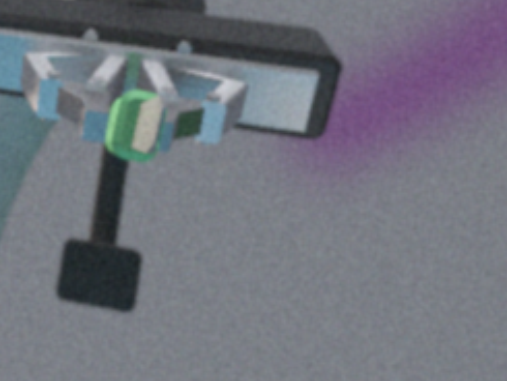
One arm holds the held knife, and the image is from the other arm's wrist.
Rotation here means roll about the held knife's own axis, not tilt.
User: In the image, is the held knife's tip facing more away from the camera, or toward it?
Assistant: toward
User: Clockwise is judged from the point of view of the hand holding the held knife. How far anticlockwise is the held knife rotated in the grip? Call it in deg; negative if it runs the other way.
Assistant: 4
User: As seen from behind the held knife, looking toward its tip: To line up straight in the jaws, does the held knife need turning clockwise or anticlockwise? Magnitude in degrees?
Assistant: 4° clockwise
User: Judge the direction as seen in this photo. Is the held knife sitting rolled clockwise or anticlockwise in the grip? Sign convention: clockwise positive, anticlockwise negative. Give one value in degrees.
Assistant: 4
